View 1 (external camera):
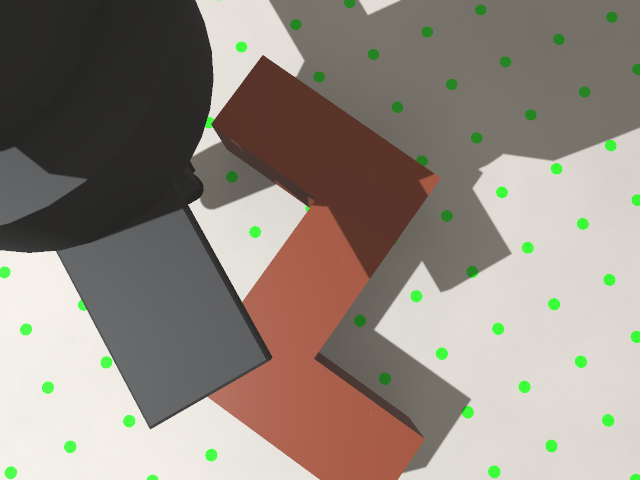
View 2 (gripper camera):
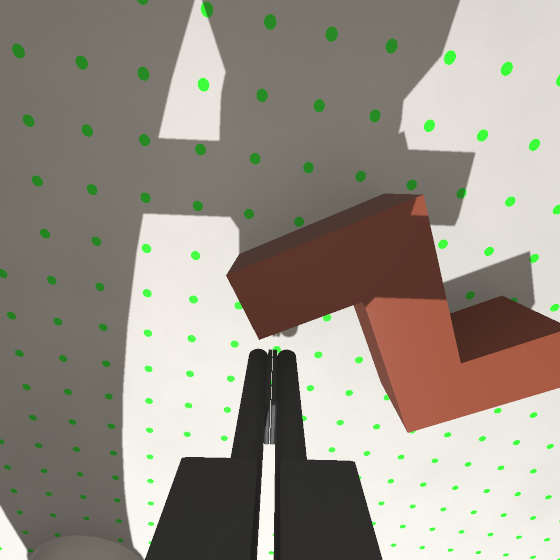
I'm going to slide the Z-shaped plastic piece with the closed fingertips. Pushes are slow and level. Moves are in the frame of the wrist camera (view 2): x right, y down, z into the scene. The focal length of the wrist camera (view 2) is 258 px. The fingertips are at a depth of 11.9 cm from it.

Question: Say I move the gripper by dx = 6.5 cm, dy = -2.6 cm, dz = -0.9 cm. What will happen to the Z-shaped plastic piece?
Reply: It slides along with almost no turn.

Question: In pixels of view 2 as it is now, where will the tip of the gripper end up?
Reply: [423, 311]

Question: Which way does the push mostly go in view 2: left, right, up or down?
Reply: right

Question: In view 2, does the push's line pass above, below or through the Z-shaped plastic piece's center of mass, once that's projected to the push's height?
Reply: Through it

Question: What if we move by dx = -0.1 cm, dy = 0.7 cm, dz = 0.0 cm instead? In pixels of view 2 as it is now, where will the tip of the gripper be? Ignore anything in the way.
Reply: [268, 380]

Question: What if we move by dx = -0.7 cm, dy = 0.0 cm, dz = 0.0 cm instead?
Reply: [256, 366]

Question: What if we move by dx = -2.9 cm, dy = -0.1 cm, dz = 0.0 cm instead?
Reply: [209, 363]
